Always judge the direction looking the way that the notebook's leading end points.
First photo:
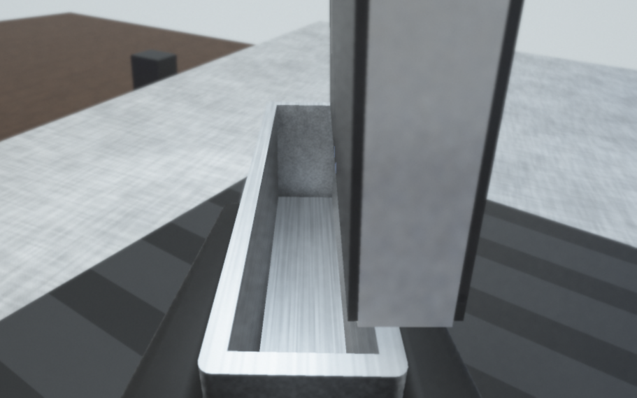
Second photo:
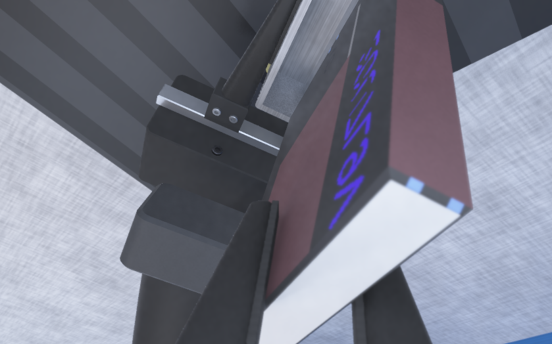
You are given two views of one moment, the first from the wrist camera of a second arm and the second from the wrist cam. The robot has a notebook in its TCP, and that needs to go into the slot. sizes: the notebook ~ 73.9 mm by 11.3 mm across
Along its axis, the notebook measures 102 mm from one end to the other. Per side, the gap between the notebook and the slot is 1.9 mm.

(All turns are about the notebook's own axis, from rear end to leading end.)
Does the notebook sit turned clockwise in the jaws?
Yes

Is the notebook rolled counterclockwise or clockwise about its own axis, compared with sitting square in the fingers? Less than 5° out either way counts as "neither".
Clockwise
